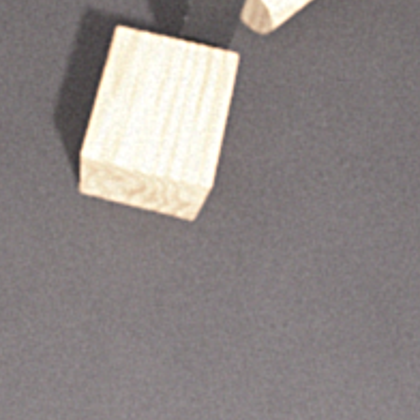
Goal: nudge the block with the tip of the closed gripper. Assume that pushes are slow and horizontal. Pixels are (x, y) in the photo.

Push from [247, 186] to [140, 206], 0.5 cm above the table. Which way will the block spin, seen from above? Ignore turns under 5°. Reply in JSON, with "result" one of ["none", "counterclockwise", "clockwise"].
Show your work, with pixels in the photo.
In the photo, it goes mostly left.
The center of mass is at [156, 125]. Projected to the push's height, it's at [151, 141].
The push's line passes below the center of mass.
Pushing left, below the center of mass, turns it clockwise.
Answer: {"result": "clockwise"}
